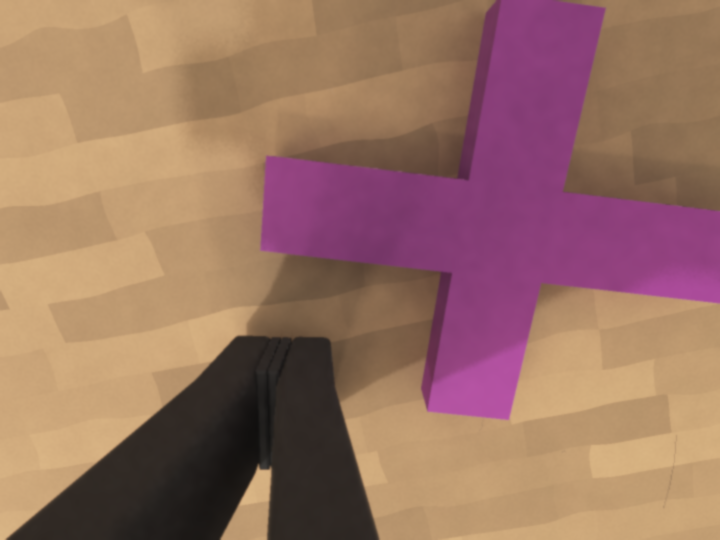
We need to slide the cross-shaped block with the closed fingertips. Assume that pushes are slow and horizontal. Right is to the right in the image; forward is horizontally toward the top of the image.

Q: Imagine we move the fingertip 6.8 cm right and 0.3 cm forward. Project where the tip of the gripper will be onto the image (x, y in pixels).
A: [572, 368]

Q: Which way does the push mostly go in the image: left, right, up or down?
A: right

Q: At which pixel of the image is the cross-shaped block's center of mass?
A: [498, 229]

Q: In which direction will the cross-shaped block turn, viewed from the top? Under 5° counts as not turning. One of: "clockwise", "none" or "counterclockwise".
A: counterclockwise

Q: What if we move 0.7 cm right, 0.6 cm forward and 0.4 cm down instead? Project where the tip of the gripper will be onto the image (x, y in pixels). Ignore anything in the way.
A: [315, 348]
